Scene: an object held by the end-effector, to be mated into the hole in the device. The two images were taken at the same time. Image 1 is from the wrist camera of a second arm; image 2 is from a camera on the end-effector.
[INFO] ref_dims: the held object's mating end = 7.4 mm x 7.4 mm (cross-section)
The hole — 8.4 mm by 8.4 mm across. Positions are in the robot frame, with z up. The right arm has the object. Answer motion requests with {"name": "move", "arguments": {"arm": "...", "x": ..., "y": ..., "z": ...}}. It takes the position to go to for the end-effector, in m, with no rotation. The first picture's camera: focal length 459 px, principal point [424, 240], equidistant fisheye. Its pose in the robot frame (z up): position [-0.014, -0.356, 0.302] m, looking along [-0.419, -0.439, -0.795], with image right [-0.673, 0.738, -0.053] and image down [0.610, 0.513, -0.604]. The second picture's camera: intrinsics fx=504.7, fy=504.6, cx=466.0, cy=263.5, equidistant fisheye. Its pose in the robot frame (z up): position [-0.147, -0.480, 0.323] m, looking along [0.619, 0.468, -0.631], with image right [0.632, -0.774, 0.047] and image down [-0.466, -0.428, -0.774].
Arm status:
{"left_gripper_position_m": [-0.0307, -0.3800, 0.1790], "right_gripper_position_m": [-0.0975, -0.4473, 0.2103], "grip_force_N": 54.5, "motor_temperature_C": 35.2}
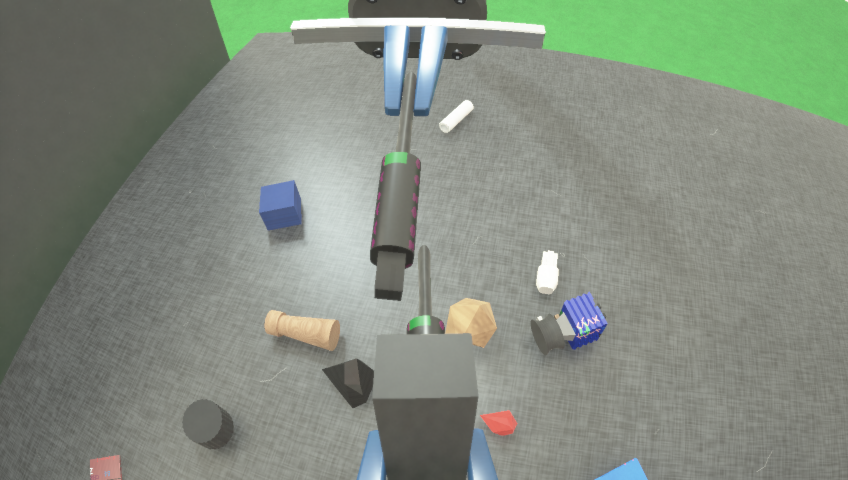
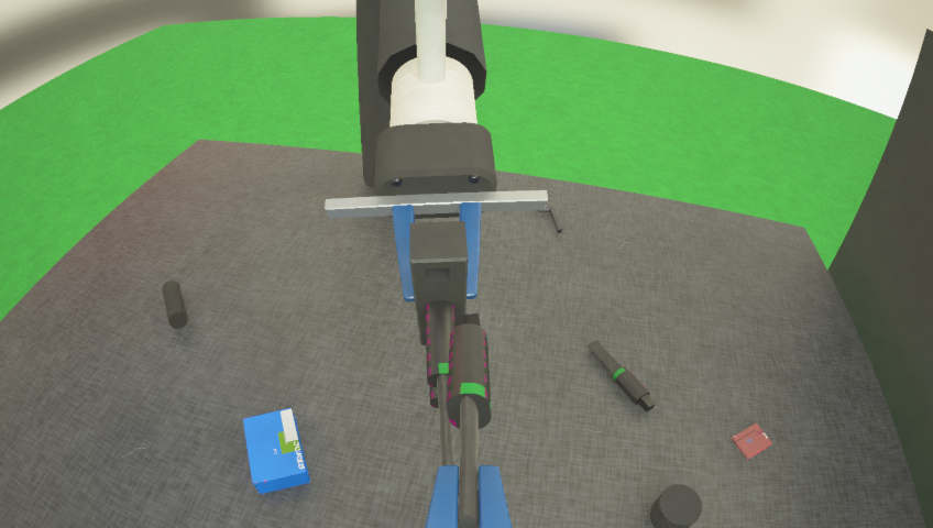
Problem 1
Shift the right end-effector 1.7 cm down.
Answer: {"name": "move", "arguments": {"arm": "right", "x": -0.0975, "y": -0.4473, "z": 0.1933}}
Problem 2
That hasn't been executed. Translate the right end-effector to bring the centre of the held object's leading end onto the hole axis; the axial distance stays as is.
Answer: {"name": "move", "arguments": {"arm": "right", "x": -0.1041, "y": -0.4400, "z": 0.2092}}
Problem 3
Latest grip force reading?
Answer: 54.5 N
